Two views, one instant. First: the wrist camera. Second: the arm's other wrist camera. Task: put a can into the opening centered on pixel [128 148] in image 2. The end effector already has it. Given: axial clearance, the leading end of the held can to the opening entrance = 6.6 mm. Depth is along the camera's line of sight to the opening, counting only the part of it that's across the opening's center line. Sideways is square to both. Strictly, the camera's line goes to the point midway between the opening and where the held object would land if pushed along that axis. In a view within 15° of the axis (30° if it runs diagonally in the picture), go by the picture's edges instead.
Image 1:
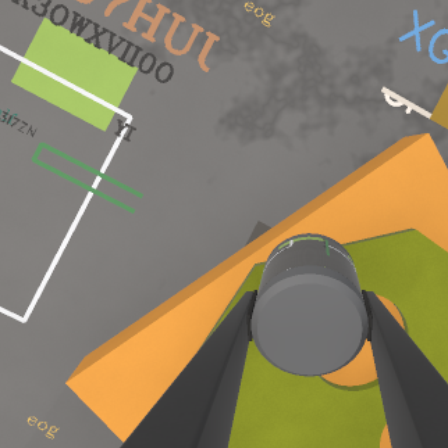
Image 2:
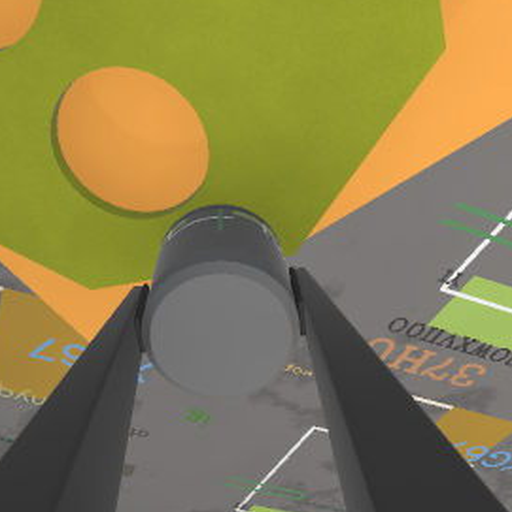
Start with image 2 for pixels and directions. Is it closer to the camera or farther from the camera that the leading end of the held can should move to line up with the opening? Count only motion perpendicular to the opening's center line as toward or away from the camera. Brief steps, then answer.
Image 2: leading end at (220, 260), opening at (128, 148)
Image 1: leading end at (309, 275), opening at (359, 343)
Let g be the gap along the axis, d the offset away from image 2's camera, and s the offset to the right in image 2
s ≈ 35.7 mm
In image 2 it looks 9.1 mm out along the axis: 0.49 g + 0.85 d - 0.19 s = 9.1
In image 1 it looks -30.9 mm out along the axis: 0.48 g - 0.32 d - 0.82 s = -30.9
Solving: g = 6.6 mm, d = 14.9 mm
Answer: Closer
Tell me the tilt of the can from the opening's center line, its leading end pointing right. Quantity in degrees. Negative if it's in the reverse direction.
-4
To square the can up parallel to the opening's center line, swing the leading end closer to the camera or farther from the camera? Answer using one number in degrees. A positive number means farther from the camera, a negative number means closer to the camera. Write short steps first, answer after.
Leading end at (220, 260)
30 mm back along its center line: (220, 312)
If it were straight, that would be at (199, 330)
The difference has a component of 23.5 px closer to the camera
At about 3.31 px/mm, that's 23.5 / 3.31 = 7.1 mm
Its rear end leans asin(7.1 / 30) = 14° that way, so its leading end points farther from the camera
Answer: -14
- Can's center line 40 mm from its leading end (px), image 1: (309, 328)
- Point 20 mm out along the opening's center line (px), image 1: (375, 363)
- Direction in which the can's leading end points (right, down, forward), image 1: [0.00, -0.37, 0.93]
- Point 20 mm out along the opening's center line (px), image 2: (103, 181)
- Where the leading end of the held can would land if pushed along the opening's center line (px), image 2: (224, 247)
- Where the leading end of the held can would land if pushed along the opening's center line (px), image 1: (306, 271)
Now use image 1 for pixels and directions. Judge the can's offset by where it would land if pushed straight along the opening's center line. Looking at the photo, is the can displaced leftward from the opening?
Yes
